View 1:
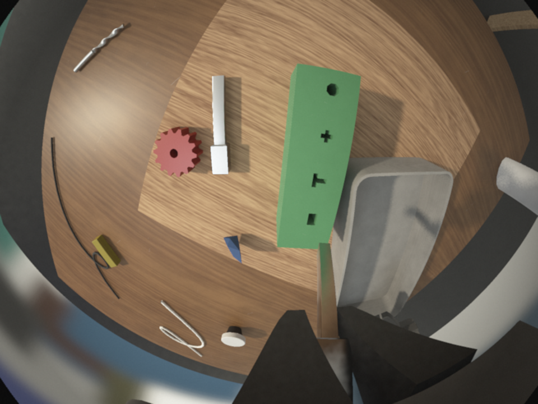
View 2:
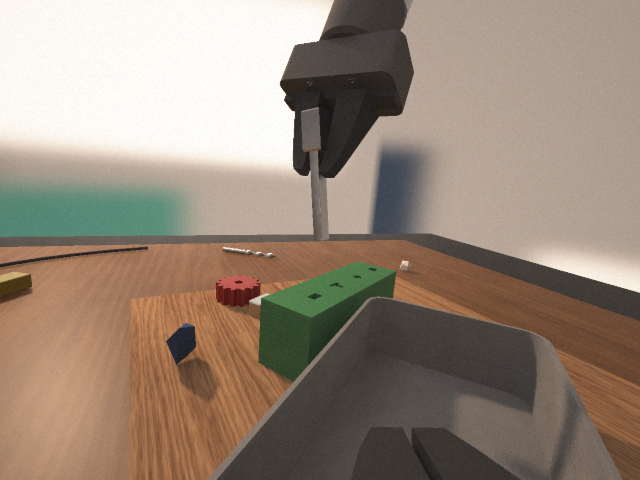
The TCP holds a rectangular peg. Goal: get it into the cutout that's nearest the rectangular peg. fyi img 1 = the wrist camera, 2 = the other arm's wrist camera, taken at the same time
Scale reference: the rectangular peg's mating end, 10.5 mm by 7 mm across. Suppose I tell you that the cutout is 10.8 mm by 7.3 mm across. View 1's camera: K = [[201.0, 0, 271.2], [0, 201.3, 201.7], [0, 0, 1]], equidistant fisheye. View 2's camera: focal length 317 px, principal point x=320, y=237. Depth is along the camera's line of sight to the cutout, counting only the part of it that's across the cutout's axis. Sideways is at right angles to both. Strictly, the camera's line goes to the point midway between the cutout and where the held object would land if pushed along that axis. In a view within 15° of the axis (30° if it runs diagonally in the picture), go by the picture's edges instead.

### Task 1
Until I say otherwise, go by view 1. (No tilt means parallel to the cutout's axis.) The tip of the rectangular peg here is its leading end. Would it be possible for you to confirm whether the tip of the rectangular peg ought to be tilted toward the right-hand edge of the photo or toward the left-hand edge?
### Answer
It ought to be tilted toward the left-hand edge.

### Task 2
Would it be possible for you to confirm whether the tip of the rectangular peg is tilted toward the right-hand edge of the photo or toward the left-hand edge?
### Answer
It is tilted toward the right-hand edge.

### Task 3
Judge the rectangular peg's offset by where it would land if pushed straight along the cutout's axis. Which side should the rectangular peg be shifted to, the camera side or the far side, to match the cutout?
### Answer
The far side, 3.8 mm.

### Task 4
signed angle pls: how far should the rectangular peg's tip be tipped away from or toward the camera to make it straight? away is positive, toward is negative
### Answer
-4°
